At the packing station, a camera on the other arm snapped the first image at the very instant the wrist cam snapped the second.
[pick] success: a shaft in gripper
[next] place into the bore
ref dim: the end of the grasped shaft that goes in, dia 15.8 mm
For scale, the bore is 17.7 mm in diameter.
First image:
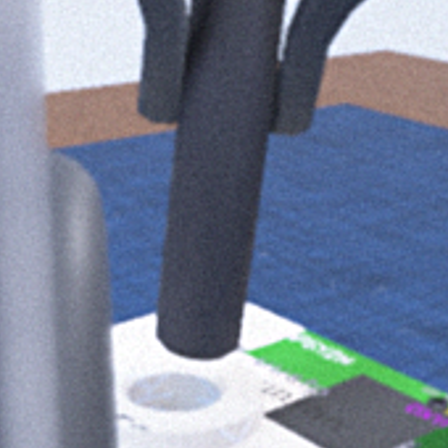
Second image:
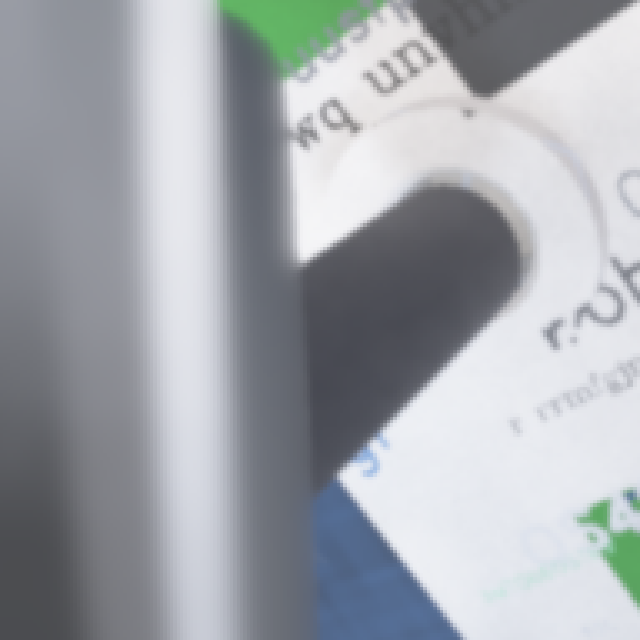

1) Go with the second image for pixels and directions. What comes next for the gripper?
Tilt the shaft's back end 4° to the right and 5° toward the bottom of the picture, pivoting on its tip. Shift the shaft 2.7 mm to the left and 4.1 mm toward the bottom of the picture. Then guide it straight in.
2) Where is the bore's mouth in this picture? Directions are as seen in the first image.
(173, 387)
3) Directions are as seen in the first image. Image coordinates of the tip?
(196, 349)
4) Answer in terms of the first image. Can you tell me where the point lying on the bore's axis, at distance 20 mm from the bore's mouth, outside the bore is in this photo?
(174, 288)
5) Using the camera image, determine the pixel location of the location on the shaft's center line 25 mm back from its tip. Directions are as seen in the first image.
(212, 216)
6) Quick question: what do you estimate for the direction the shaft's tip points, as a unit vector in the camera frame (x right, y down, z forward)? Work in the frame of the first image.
[-0.09, 0.95, 0.31]
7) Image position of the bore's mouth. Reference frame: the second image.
(456, 248)
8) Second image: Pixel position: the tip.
(457, 251)
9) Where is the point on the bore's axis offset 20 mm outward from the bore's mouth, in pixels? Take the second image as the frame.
(398, 323)
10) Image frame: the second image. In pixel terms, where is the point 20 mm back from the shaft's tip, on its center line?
(381, 312)
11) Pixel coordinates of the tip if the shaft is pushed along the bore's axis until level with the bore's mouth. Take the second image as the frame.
(481, 219)
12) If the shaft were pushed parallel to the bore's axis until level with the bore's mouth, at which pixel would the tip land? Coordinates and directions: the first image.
(195, 394)
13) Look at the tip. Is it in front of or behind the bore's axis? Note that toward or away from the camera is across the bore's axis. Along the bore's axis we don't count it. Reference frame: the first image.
In front
